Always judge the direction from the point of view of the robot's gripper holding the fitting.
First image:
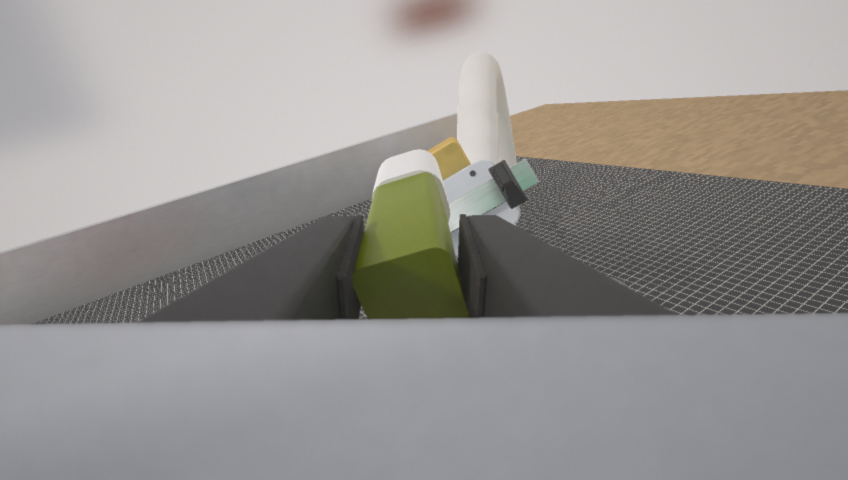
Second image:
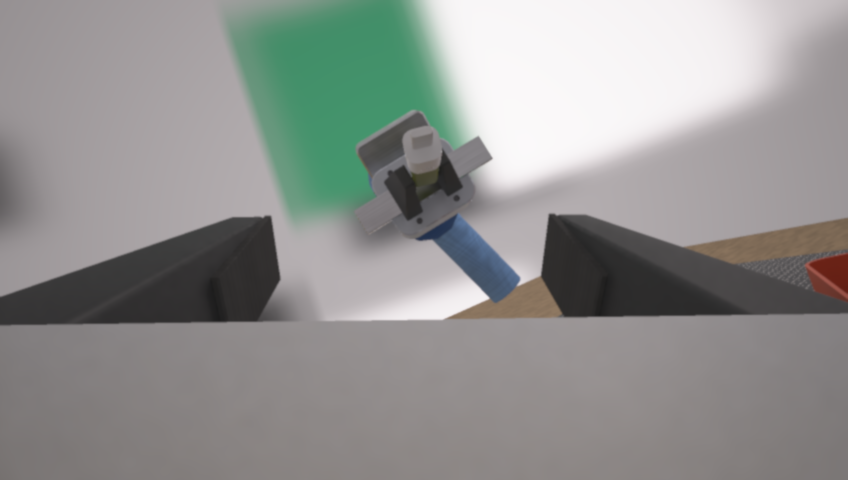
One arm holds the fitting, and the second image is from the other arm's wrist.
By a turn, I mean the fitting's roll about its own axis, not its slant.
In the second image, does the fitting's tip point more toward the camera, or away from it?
toward

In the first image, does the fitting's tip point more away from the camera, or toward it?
away

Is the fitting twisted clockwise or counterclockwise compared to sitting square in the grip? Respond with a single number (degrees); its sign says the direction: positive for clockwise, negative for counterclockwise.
-17
